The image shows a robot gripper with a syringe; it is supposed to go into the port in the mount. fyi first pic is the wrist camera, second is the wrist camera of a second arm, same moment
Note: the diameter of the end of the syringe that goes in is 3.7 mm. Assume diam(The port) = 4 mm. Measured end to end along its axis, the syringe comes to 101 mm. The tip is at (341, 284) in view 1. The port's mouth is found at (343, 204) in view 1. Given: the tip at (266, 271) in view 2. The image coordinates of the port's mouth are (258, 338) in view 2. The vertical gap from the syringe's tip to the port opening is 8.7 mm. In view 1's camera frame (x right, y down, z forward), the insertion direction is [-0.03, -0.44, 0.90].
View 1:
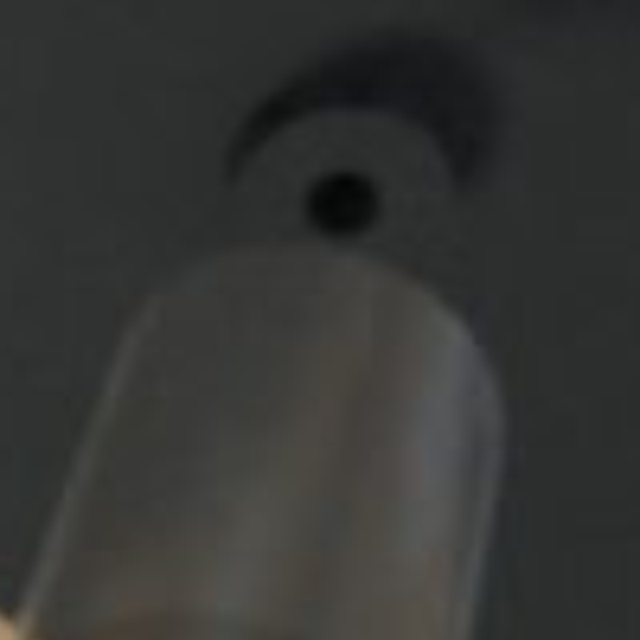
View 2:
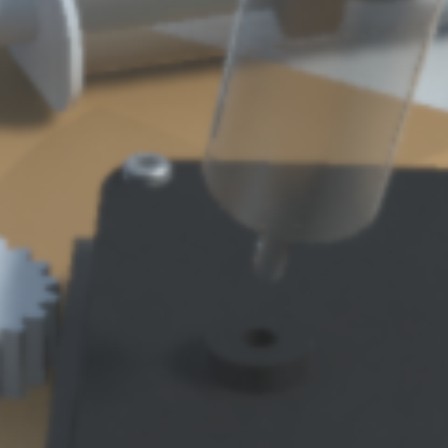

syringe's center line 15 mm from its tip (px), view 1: (297, 445)
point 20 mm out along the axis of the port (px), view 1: (415, 428)
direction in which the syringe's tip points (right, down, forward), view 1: [0.27, -0.38, 0.88]
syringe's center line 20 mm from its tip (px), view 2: (308, 119)
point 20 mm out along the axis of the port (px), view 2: (265, 162)
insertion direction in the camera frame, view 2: [-0.03, 0.74, 0.67]
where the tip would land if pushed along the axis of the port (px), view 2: (263, 346)
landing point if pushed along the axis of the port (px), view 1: (313, 193)
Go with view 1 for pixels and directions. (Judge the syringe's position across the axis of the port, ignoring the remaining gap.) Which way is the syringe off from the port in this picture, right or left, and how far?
Left, 1.3 mm
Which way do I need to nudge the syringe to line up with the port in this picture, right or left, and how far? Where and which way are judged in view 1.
Right, 1.3 mm
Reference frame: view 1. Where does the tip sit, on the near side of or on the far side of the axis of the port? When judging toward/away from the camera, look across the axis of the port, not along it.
near side
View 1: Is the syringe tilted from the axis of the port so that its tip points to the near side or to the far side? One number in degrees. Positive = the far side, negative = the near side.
8
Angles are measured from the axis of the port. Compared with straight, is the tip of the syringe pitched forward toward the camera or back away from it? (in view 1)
The tip is pitched back away from the camera.
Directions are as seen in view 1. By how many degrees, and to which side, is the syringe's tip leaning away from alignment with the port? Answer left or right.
16 degrees, right
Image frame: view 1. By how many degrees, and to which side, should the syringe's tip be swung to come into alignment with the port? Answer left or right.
16 degrees, left
